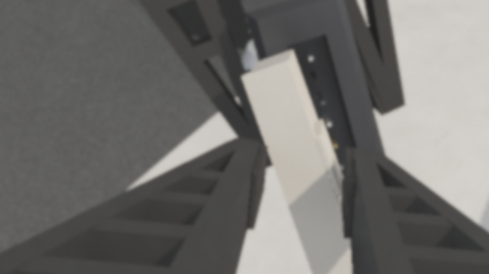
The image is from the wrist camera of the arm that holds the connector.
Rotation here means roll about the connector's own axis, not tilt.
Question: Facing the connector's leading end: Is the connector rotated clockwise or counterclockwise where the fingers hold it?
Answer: Clockwise
